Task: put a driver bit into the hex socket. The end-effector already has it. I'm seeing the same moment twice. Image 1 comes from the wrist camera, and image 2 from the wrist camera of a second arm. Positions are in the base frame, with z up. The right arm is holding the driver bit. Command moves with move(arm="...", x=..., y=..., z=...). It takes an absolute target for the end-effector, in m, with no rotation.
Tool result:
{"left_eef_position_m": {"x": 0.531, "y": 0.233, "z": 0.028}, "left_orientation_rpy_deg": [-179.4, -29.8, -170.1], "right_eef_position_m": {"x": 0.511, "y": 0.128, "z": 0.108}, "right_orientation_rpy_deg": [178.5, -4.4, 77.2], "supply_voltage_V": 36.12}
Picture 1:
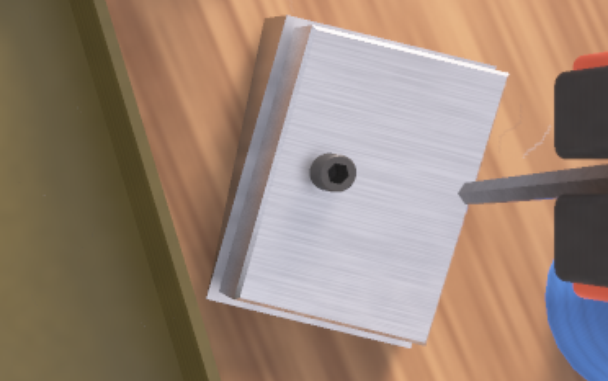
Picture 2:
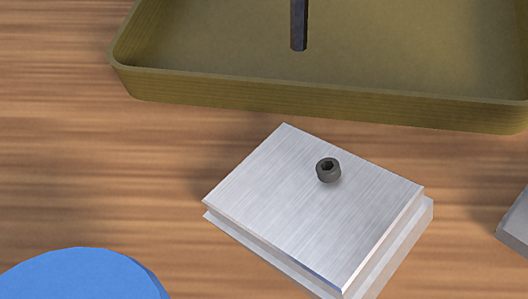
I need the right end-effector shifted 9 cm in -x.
move(arm="right", x=0.421, y=0.128, z=0.108)
